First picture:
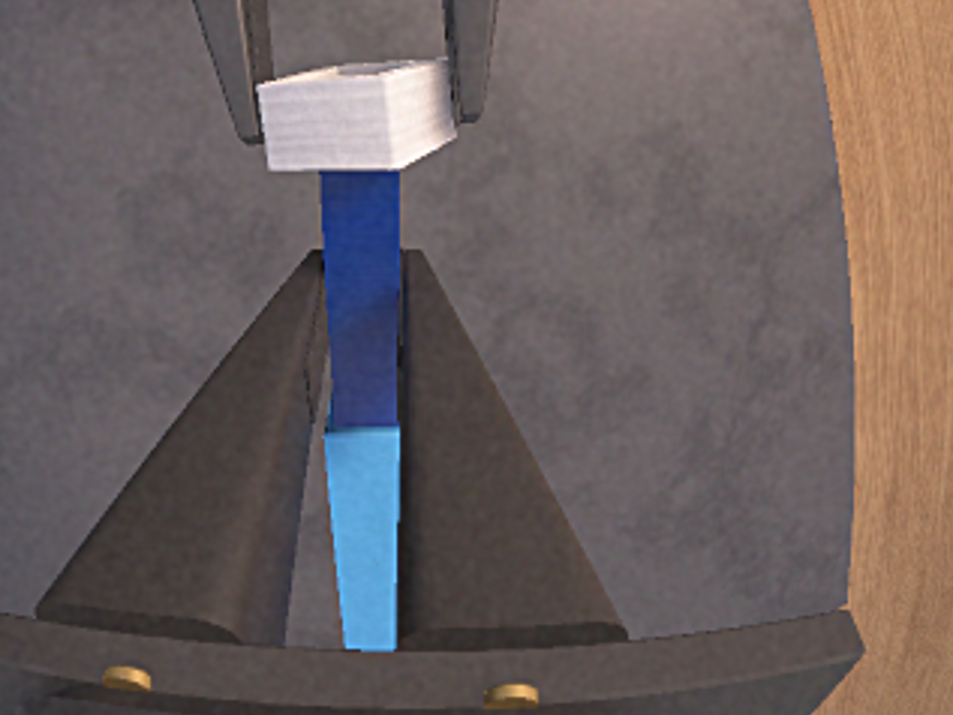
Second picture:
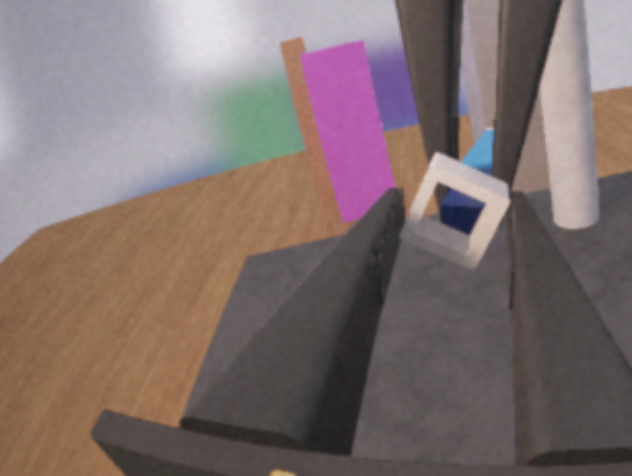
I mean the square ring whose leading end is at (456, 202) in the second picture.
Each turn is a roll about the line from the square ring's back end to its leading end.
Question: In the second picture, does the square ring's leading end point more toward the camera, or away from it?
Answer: Away

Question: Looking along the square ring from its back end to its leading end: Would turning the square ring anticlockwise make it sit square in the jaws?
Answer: Yes

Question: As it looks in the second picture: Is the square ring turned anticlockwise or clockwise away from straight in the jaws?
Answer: Clockwise
